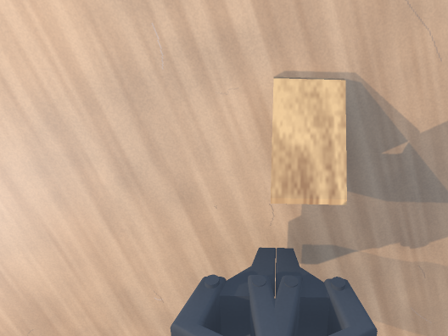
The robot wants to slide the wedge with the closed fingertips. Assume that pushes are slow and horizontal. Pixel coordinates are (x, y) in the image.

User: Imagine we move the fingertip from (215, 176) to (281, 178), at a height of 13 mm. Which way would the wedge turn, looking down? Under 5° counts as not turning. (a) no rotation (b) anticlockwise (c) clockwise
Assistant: b
